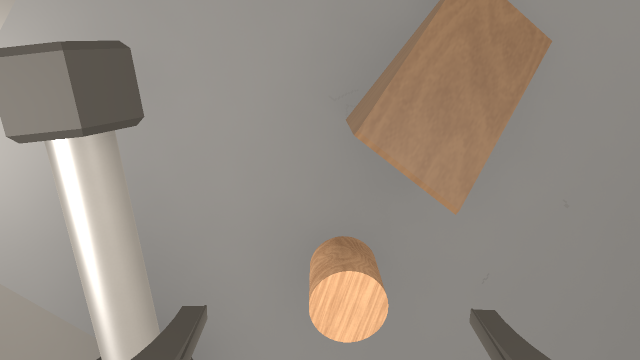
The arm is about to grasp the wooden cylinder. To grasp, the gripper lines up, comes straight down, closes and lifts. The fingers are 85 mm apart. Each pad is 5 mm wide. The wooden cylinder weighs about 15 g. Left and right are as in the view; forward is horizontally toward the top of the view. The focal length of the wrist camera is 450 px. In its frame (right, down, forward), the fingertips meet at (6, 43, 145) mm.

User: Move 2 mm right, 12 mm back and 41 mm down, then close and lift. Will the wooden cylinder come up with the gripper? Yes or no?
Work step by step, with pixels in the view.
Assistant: Open fingertips: (237, 284) and (440, 287)
Their height above the table: 19 mm
Way in: clear.
The fingers overlap it by 16 mm from their tips.
Width at the pads: 30 mm
Once gripped, the pads press on it head-on.
Weight: about 15 g
Center of mass: (345, 285), 1 mm horizontally from the middle of where it's gripped
The pads can hold that.
Answer: Yes

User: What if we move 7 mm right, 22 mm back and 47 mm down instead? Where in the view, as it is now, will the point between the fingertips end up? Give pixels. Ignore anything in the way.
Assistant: (349, 300)

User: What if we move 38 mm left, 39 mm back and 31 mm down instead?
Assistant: (242, 357)
